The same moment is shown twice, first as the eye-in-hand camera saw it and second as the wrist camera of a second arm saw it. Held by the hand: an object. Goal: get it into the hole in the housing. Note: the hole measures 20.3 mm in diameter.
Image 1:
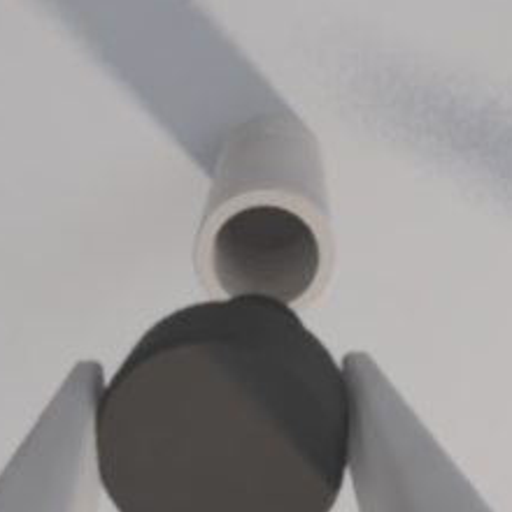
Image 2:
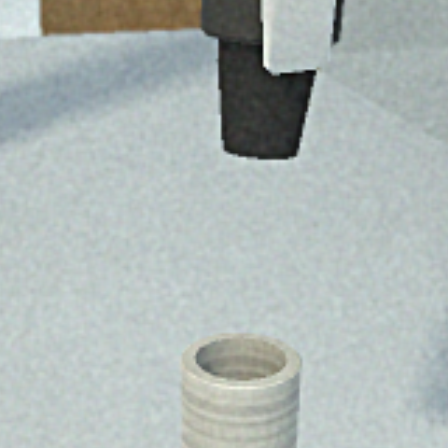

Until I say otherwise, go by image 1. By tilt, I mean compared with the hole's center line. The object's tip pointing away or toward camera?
away

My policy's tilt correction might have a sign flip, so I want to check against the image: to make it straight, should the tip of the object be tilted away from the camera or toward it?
The tip should be tilted toward the camera.

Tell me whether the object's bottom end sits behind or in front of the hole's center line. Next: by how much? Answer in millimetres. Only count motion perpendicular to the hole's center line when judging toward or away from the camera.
In front, 2.9 mm

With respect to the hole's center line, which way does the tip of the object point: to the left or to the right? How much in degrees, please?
Right, 5°

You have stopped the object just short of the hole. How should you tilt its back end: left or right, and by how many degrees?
Right, 5°

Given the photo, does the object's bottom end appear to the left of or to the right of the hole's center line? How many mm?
Left, 0.6 mm
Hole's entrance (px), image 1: [264, 258]
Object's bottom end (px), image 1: [254, 345]
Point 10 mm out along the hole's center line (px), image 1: [263, 276]
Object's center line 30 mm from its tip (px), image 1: [224, 433]
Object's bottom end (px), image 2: [260, 151]
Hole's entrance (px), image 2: [241, 358]
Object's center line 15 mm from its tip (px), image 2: [266, 77]
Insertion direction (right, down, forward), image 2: [-0.03, 0.91, 0.40]
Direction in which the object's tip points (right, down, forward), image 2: [-0.08, 0.95, 0.31]
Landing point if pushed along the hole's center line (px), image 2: [253, 356]
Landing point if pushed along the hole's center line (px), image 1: [262, 243]
